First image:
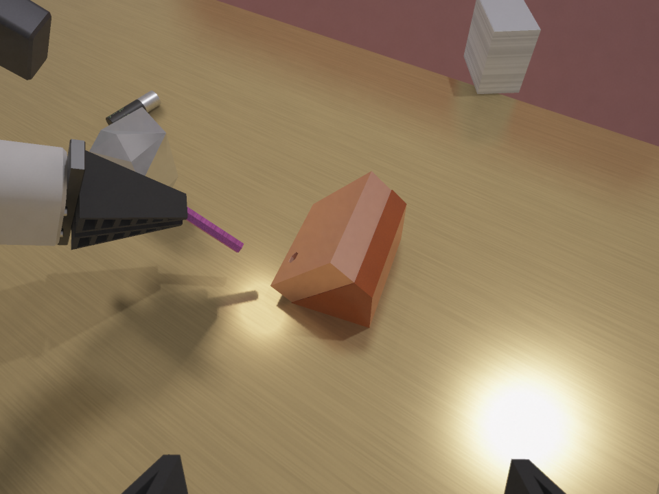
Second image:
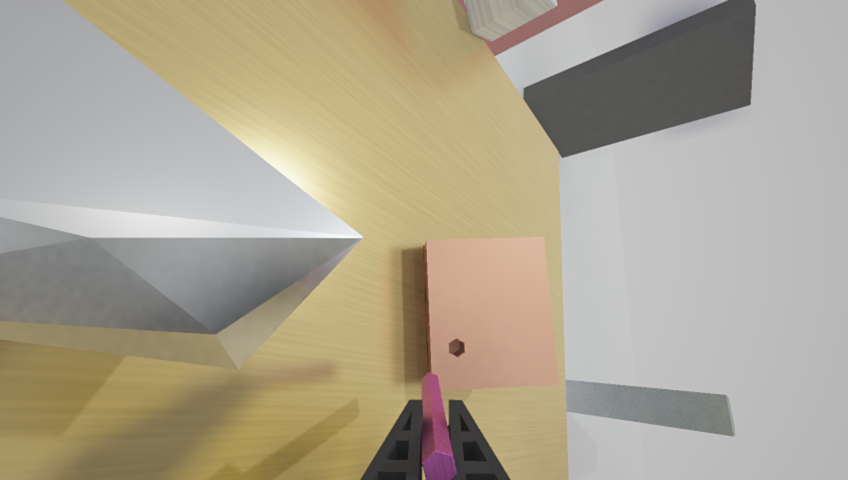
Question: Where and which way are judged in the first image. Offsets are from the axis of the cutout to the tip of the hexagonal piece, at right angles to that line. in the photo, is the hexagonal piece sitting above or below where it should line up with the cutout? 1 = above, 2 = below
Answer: 2

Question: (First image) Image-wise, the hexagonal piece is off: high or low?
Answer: Low

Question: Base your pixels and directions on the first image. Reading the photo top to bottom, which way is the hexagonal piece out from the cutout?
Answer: Toward the bottom

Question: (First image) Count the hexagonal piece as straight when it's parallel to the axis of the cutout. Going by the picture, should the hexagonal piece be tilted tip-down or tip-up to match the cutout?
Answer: tip-down

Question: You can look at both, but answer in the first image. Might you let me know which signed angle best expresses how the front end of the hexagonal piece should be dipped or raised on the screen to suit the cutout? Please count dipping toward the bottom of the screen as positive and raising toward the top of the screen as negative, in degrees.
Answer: +4°

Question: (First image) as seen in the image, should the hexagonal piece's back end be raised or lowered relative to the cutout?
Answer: it should be raised.

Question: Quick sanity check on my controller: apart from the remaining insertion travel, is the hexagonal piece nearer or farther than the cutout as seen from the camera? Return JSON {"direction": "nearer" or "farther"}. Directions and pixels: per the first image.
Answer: {"direction": "farther"}

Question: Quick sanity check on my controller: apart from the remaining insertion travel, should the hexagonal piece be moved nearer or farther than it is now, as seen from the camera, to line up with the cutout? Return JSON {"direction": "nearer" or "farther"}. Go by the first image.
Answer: {"direction": "nearer"}
